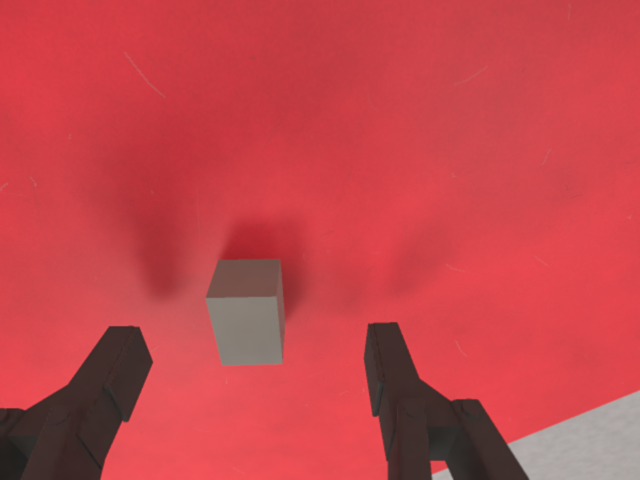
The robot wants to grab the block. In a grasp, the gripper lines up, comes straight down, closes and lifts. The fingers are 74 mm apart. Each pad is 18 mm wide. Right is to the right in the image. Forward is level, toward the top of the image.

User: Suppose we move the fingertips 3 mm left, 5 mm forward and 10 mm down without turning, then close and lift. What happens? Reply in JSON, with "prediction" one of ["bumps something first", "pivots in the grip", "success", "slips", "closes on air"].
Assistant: {"prediction": "success"}

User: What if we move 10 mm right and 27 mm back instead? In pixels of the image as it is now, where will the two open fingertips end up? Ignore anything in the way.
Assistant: (194, 390) and (387, 386)

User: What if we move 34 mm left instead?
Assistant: (43, 346) and (265, 343)

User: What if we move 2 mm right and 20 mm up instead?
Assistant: (129, 400) and (381, 395)

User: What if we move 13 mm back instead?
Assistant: (155, 367) and (361, 364)

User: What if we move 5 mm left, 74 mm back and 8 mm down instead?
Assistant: (185, 434) and (342, 430)
